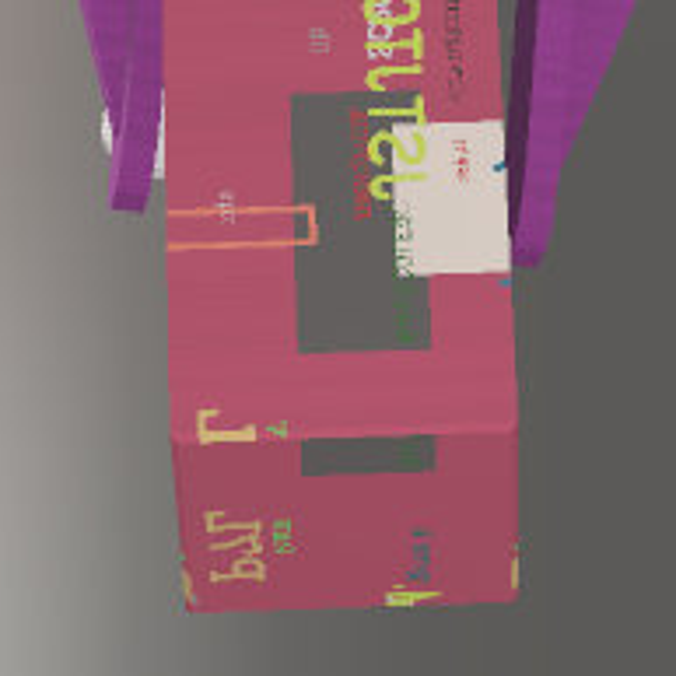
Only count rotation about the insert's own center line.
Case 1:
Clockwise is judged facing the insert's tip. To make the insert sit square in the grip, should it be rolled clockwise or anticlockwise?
clockwise
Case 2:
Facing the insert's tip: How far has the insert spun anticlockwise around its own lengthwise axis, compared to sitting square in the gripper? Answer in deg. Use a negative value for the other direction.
11
